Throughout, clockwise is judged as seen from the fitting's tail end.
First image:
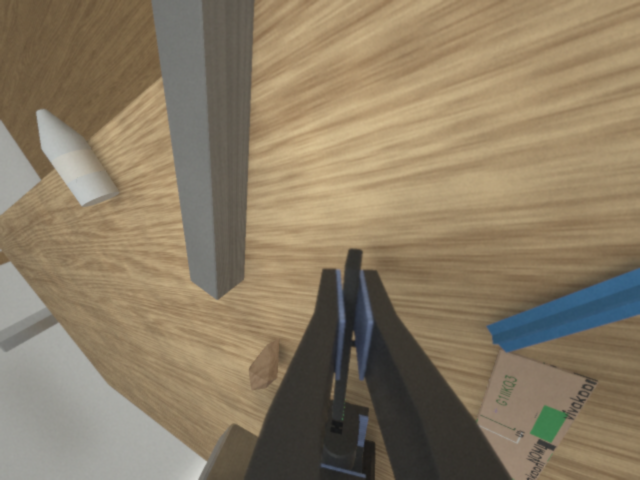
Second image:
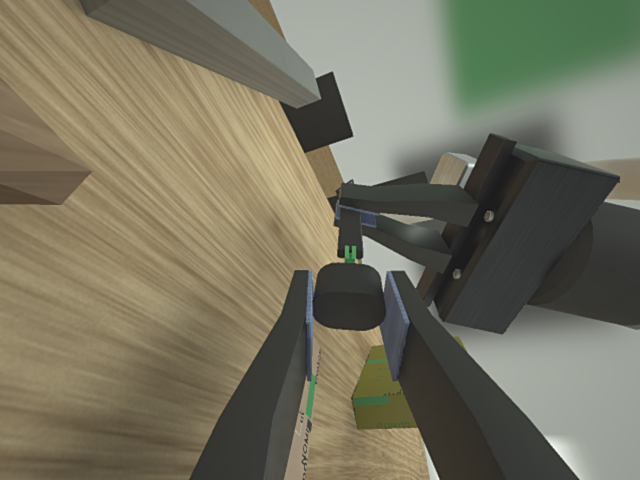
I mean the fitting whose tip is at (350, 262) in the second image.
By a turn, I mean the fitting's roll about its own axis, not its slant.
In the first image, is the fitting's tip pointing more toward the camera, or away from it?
away
